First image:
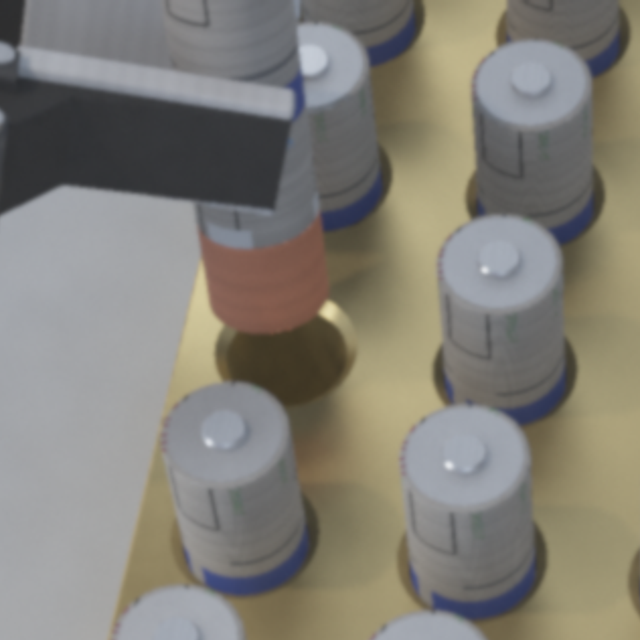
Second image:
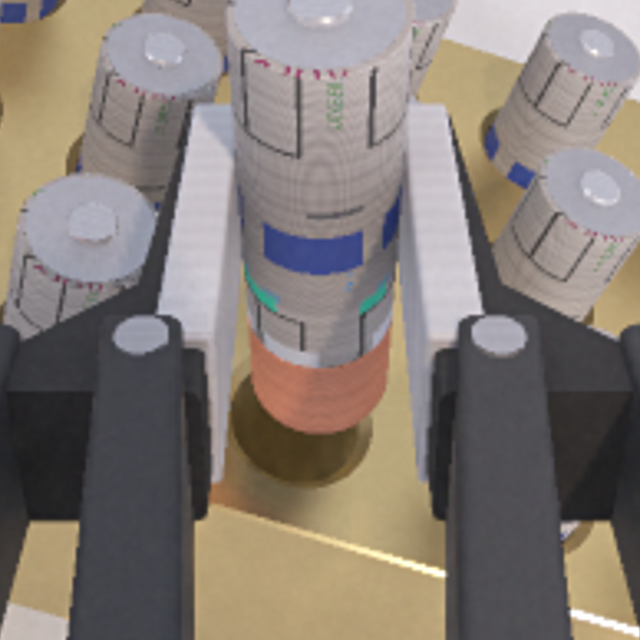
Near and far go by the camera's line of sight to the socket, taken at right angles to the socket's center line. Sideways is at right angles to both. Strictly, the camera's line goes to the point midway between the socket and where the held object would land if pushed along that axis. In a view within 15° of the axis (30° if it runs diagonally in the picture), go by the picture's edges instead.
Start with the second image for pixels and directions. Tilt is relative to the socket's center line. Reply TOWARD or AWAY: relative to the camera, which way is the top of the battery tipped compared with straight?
TOWARD

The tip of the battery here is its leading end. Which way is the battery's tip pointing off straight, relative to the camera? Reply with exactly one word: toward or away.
away

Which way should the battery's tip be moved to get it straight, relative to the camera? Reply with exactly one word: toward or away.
toward

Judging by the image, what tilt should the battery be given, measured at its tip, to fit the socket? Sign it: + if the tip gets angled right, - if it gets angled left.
-13°

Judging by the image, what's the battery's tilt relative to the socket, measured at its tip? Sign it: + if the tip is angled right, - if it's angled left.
13°

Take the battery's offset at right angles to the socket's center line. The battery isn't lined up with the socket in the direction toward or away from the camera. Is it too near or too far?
Too near

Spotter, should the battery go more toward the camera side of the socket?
No

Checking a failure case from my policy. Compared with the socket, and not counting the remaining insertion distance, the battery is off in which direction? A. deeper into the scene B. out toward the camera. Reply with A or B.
B
